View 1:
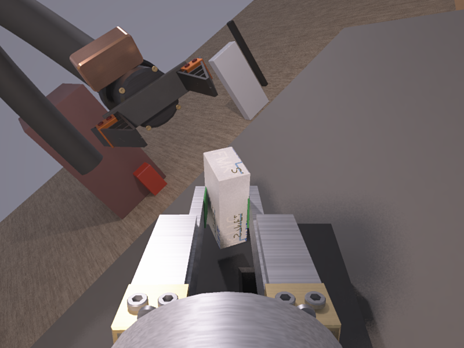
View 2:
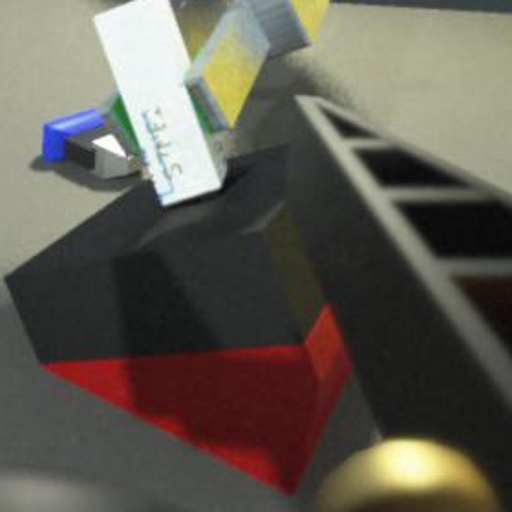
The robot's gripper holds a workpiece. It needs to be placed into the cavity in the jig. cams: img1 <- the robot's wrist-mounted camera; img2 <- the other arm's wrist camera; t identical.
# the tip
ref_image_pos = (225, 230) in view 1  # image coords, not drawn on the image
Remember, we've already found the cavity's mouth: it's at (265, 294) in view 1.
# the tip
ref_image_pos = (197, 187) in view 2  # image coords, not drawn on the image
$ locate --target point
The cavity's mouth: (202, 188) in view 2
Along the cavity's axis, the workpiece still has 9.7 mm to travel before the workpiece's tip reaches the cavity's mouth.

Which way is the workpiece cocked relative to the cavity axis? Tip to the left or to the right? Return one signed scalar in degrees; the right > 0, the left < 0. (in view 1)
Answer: -0.3

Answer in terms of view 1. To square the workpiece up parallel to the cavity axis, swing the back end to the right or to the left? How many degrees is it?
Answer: Left, 0.3°

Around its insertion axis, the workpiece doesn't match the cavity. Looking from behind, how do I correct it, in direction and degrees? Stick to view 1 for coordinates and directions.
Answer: Clockwise by 20.7°

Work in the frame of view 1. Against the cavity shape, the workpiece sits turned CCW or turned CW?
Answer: CCW

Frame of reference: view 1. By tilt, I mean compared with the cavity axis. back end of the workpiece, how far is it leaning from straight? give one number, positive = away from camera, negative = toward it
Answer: -2.1°

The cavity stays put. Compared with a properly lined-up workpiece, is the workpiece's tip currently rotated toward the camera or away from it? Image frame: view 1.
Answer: The tip is rotated 2.1° away from the camera.

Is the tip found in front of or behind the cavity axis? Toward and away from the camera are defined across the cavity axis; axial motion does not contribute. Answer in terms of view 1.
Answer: Behind

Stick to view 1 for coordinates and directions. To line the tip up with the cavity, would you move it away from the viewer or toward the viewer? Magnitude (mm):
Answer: Toward, 33.5 mm

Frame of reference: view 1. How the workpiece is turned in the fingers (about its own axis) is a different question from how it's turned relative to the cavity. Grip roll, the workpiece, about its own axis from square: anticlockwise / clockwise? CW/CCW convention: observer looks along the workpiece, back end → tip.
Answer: Anticlockwise

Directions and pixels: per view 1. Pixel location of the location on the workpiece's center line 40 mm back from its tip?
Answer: (225, 177)

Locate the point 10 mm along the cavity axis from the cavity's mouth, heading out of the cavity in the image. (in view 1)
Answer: (266, 283)

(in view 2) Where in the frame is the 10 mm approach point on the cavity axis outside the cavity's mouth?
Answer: (191, 159)

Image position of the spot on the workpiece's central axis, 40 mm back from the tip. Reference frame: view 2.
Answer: (144, 42)

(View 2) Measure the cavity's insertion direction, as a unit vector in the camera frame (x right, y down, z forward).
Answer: [0.36, 0.93, 0.10]

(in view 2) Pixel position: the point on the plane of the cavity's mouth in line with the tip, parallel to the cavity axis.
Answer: (210, 220)

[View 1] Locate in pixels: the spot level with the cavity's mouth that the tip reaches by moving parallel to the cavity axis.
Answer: (226, 242)
